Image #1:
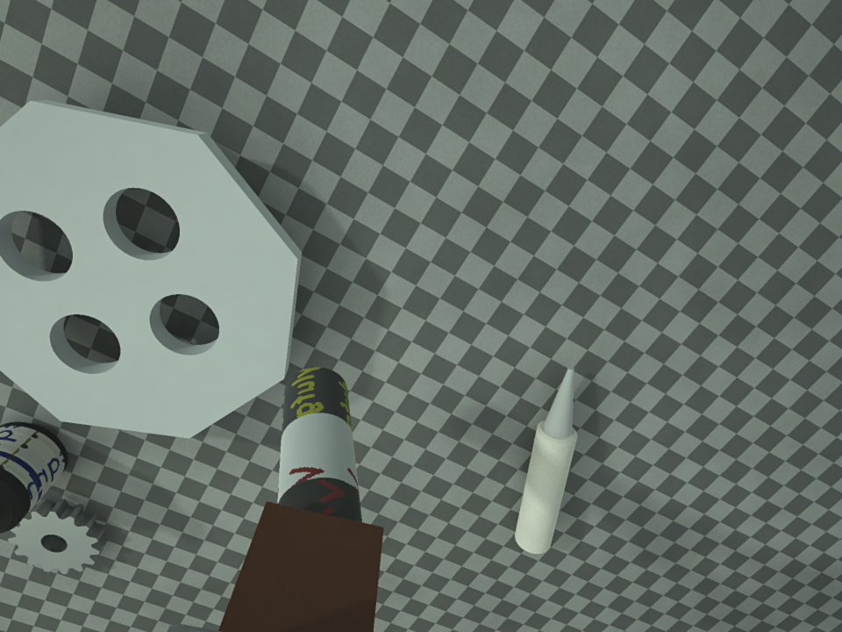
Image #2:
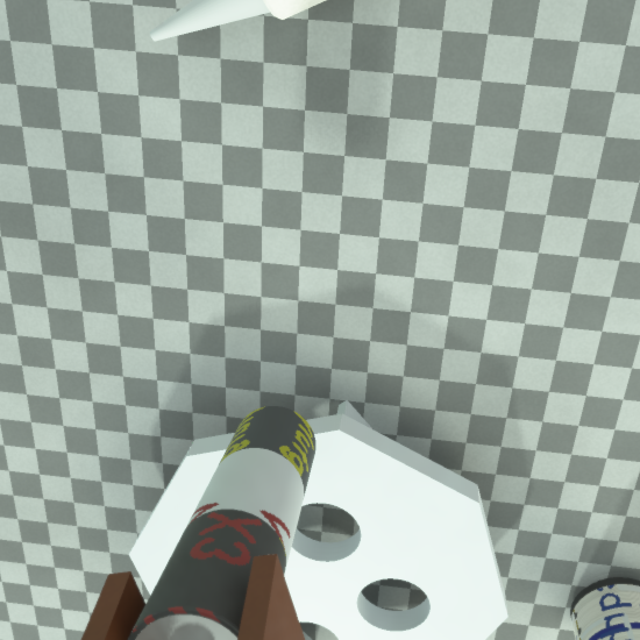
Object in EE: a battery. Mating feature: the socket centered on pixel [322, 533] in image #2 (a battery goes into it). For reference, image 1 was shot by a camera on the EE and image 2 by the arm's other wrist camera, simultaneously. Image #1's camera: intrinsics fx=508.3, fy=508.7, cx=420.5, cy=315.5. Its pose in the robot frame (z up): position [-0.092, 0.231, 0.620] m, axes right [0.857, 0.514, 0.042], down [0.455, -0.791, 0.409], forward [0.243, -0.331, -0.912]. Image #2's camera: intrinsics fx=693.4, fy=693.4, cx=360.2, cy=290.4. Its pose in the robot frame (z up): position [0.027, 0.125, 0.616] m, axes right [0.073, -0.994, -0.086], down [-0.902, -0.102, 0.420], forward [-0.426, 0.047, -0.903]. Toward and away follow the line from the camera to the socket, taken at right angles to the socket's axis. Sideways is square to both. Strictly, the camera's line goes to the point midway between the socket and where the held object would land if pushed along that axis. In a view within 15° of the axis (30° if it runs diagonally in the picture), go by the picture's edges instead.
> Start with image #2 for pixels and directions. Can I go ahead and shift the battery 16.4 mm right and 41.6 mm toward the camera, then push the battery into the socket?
No. That move goes the wrong way. Tilt the battery's tail end 11° away from the camera, pivoting on its tip. Move the battery 16.4 mm right and 41.6 mm away from the camera. Then push it straight in.

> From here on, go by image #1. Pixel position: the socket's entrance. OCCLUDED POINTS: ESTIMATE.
(184, 325)

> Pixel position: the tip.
(316, 391)

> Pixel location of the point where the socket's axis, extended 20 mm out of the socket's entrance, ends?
(157, 356)

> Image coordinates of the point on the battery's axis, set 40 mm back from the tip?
(319, 501)

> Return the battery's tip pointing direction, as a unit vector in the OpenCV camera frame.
[-0.19, -0.50, 0.85]

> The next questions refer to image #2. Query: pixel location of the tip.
(275, 443)

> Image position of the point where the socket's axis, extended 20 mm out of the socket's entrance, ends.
(311, 592)

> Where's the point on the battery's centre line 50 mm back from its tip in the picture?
(218, 592)

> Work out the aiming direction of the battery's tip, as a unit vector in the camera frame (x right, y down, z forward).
[0.06, -0.25, 0.97]

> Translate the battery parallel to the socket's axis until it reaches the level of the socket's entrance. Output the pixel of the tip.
(290, 396)

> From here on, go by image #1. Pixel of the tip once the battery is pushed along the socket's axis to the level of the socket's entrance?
(324, 360)
